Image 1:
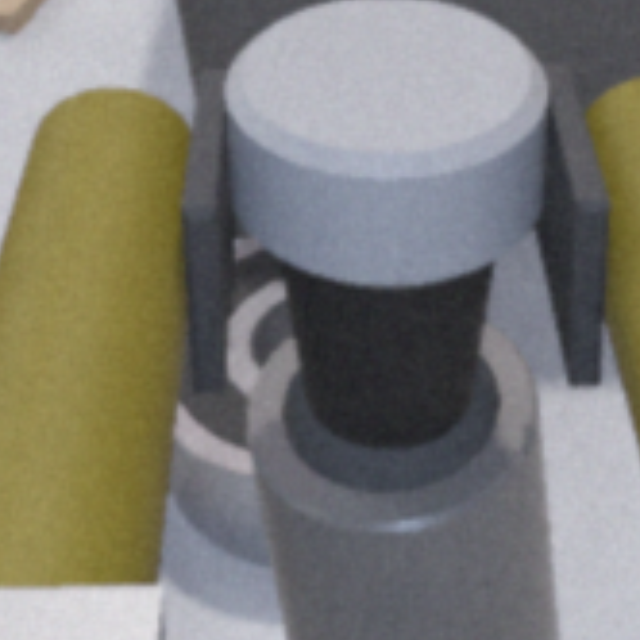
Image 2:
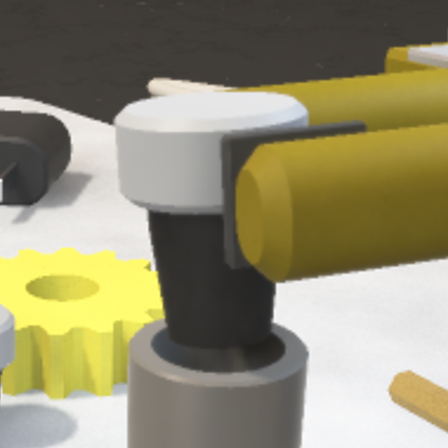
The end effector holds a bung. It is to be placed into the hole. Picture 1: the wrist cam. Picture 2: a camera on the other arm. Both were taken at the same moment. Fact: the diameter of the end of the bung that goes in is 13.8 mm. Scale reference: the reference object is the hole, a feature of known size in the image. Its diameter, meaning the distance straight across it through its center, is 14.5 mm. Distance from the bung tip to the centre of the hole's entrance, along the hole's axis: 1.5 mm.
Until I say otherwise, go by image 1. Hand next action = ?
Tilt the bung's back end 6 degrees to the left and 3 degrees nearer to the camera, pivoting on its tip. Then guide it straight in.
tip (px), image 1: [388, 384]
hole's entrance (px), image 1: [390, 401]
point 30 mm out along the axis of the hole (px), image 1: [336, 16]
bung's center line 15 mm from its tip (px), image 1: [386, 192]
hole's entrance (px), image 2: [218, 345]
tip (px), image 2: [219, 331]
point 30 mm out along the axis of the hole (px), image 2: [232, 61]
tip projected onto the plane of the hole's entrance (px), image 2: [219, 344]
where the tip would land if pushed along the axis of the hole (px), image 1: [390, 402]

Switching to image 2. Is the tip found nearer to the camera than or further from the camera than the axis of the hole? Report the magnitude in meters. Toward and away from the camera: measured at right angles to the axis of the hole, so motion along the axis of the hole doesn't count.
0.000 m

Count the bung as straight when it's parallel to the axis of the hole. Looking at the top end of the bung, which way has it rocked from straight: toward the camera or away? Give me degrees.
Away from the camera, 4°

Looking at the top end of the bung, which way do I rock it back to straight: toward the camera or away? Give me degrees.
Toward the camera, 4°
